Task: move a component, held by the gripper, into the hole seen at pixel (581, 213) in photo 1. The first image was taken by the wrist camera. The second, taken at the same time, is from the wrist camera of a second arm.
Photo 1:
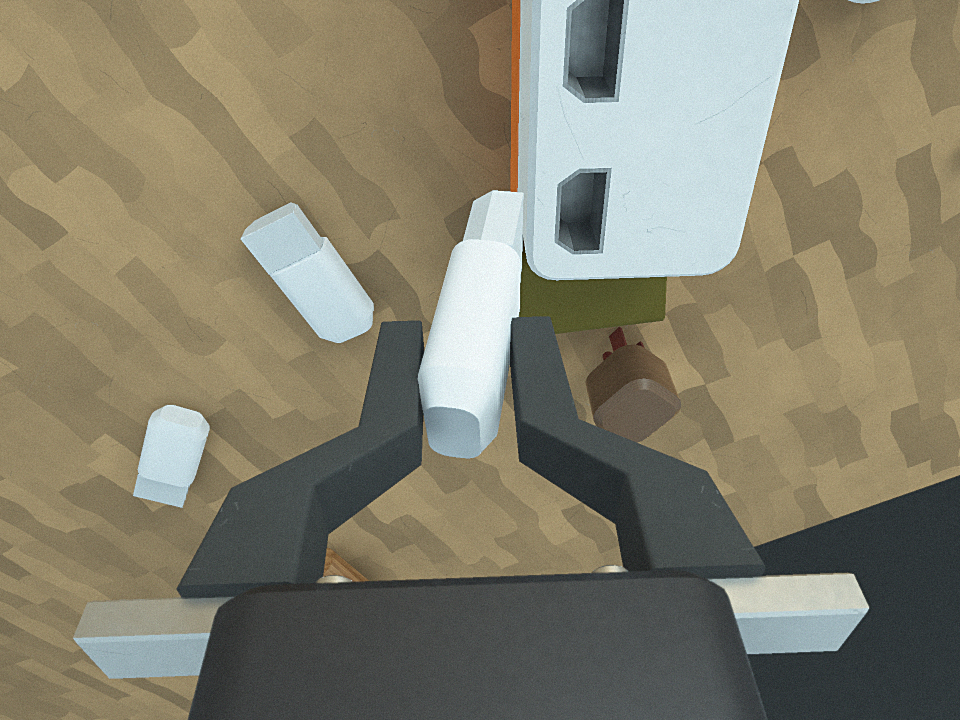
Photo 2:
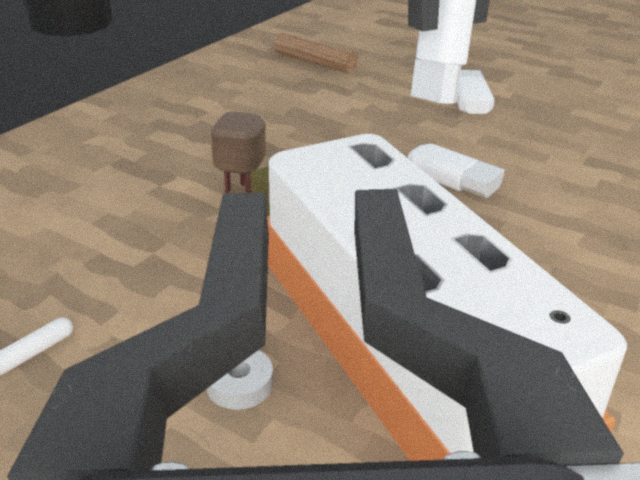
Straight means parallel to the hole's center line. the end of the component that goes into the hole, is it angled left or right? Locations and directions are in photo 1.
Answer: right

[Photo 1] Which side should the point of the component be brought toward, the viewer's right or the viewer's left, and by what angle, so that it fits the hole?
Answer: The viewer's left, 14°

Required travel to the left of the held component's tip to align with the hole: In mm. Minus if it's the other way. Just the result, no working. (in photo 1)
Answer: -21

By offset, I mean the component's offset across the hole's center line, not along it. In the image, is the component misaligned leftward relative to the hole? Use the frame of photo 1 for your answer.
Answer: Yes

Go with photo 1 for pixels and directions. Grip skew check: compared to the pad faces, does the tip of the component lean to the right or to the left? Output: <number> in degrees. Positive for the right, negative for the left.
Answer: 12

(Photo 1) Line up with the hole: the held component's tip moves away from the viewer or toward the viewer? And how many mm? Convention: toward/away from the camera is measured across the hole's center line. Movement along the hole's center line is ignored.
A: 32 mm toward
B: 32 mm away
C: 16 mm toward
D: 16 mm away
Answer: D

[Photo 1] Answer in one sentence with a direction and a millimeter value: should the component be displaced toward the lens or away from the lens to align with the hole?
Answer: It should be displaced 16 mm away from the lens.

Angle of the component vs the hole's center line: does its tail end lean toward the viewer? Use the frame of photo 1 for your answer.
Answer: no

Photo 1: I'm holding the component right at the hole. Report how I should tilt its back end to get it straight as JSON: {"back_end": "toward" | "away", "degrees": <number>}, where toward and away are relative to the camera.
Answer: {"back_end": "toward", "degrees": 11}
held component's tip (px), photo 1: (498, 229)
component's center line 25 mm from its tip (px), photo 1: (481, 309)
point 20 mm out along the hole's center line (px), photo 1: (592, 249)
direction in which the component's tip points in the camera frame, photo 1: [0.17, -0.78, 0.60]
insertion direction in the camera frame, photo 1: [-0.03, -0.62, 0.78]
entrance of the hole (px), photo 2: (373, 154)
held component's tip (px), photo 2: (435, 99)
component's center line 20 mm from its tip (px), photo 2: (441, 54)
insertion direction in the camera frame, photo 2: [-0.02, 0.83, 0.56]
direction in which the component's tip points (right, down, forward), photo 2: [-0.10, 0.95, 0.29]
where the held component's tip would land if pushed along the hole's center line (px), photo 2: (428, 154)
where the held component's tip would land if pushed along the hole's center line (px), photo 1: (493, 178)
